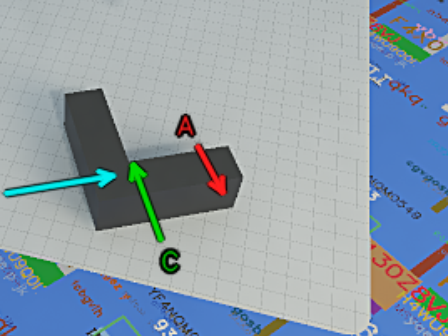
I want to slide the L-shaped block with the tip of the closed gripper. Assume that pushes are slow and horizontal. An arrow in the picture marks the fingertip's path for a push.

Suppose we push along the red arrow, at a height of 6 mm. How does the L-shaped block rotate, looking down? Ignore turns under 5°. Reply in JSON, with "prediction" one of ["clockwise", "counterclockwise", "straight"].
{"prediction": "clockwise"}
